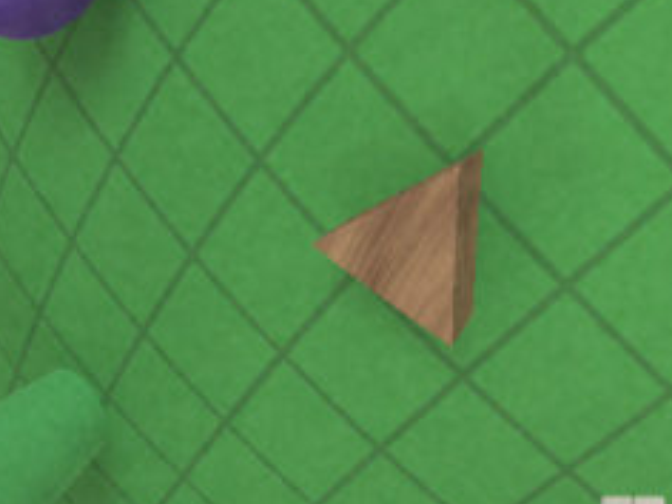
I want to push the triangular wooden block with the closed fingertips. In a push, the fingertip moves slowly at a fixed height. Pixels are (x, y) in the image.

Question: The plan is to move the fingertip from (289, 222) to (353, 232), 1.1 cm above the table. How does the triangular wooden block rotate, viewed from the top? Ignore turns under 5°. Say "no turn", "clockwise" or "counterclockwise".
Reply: no turn
